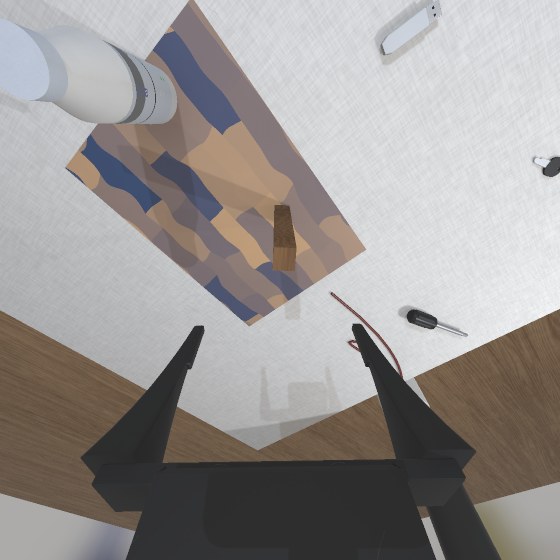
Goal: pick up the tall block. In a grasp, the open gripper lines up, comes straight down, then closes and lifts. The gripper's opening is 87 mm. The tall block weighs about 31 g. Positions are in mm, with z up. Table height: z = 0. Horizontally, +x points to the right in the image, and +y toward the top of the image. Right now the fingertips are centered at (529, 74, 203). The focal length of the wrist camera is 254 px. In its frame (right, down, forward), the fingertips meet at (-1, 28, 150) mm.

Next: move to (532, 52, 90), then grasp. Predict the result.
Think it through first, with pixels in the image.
Open fingertips: (237, 268) and (322, 267)
Their height above the table: 90 mm
Way in: clear.
Between the pads: nothing. They close 15 mm to the side of it.
Answer: The fingers miss it, and close on air.

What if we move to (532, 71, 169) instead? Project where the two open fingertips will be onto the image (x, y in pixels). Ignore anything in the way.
(219, 298) and (342, 296)

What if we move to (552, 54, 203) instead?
(244, 351) and (382, 349)

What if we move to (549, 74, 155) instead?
(246, 284) and (361, 282)

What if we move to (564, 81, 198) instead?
(262, 311) and (409, 309)

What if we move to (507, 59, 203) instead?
(172, 346) and (313, 344)

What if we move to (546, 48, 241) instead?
(227, 415) and (396, 412)

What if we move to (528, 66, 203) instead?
(204, 336) and (348, 335)

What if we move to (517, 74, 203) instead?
(184, 327) and (332, 326)
